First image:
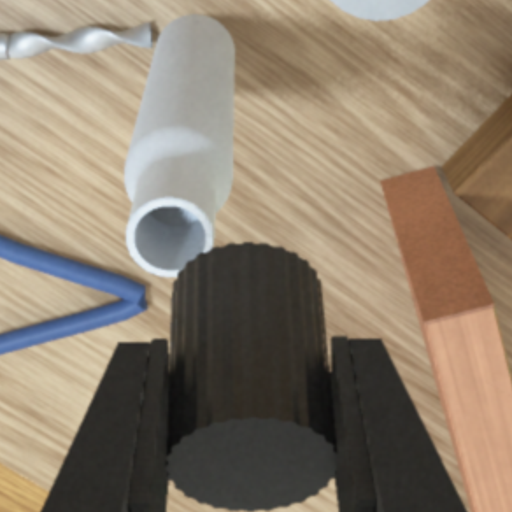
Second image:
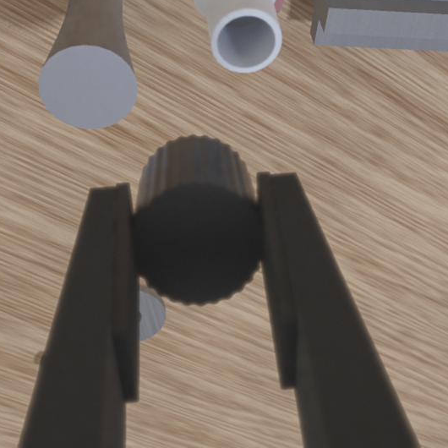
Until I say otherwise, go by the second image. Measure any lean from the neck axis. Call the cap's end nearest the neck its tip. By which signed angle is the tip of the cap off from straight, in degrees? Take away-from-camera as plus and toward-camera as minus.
+21°

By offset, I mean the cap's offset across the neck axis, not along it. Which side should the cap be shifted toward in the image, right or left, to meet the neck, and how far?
Right, 14 mm

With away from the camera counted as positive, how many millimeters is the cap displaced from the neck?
8 mm
